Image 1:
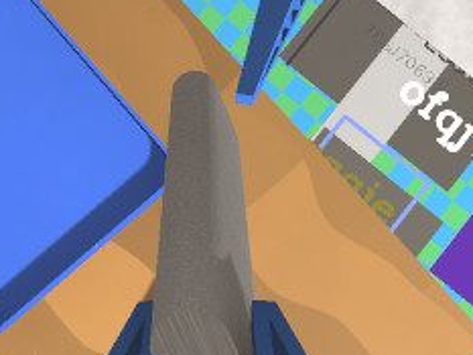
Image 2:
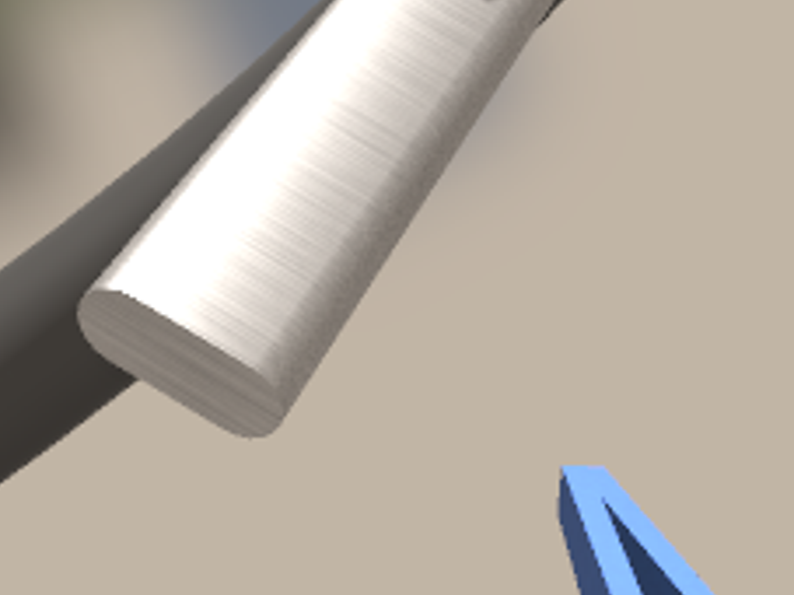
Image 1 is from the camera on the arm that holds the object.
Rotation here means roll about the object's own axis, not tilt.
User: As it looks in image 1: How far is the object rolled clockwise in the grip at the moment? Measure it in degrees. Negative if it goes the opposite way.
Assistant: -21

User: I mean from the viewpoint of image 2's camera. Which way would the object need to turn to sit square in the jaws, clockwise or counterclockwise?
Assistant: Counterclockwise
